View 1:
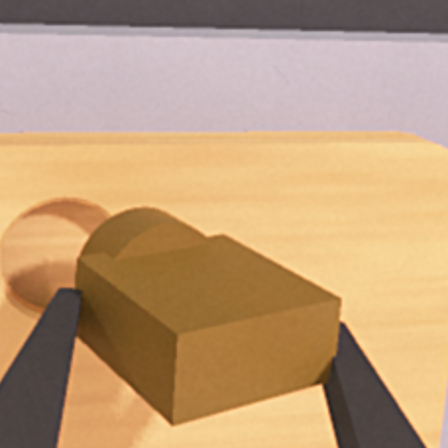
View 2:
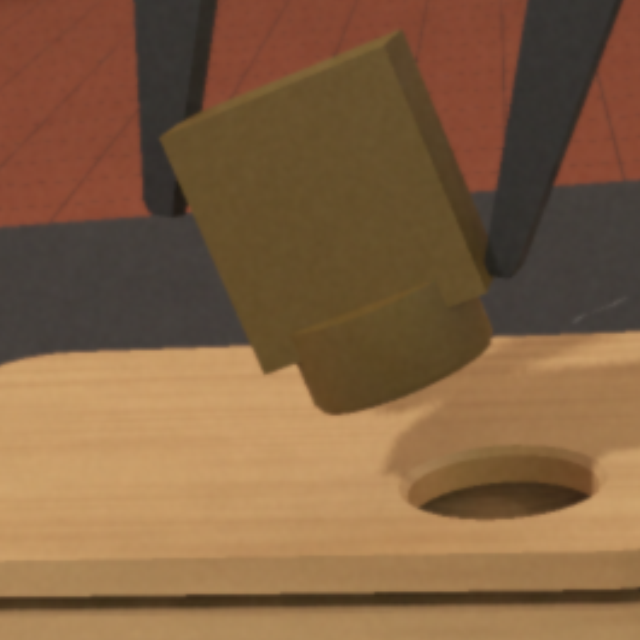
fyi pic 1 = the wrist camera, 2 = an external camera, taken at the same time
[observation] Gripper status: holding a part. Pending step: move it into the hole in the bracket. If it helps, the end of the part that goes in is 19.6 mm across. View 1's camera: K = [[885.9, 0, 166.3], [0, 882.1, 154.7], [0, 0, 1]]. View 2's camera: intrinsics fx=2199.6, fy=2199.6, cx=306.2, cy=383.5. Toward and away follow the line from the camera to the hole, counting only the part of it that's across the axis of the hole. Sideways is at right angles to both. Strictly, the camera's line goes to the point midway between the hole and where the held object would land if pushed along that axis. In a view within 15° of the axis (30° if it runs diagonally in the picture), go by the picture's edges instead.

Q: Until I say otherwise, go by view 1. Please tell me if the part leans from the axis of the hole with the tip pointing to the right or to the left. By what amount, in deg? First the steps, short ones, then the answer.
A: Tip at (131, 267)
30 mm back along its center line: (251, 352)
If it were straight, that would be at (178, 356)
The difference has a component of 70.5 px to the right
At about 8.42 px/mm, that's 70.5 / 8.42 = 8.4 mm
Its tail end leans asin(8.4 / 30) = 16° that way, so its tip points to the left
Answer: left, 16°
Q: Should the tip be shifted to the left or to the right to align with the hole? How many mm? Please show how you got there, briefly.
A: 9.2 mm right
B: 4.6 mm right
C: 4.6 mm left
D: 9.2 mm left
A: Tip at (131, 267), hole at (63, 261)
Gap along the axis ≈ 13.0 mm
Pushed straight in, it lands at (116, 239)
Its miss has a component of 57.2 px to the right
Scale that way ≈ 6.23 px/mm
Offset = 57.2 / 6.23 = 9.2 mm
Answer: D
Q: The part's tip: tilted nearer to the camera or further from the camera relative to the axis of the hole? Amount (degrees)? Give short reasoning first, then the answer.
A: Tip at (131, 267)
30 mm back along its center line: (251, 352)
If it were straight, that would be at (178, 356)
The difference has a component of 33.4 px further from the camera
At about 7.48 px/mm, that's 33.4 / 7.48 = 4.5 mm
Its tail end leans asin(4.5 / 30) = 9° that way, so its tip points nearer to the camera
Answer: nearer, 9°
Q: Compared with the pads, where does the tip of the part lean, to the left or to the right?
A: left
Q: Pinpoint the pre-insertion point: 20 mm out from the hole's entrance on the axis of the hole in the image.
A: (79, 310)
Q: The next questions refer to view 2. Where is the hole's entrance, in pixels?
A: (502, 480)
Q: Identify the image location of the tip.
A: (406, 374)
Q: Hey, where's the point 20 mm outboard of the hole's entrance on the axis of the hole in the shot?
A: (489, 295)
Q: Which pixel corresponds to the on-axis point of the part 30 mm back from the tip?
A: (289, 100)
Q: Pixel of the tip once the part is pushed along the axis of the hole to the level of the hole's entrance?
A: (416, 494)
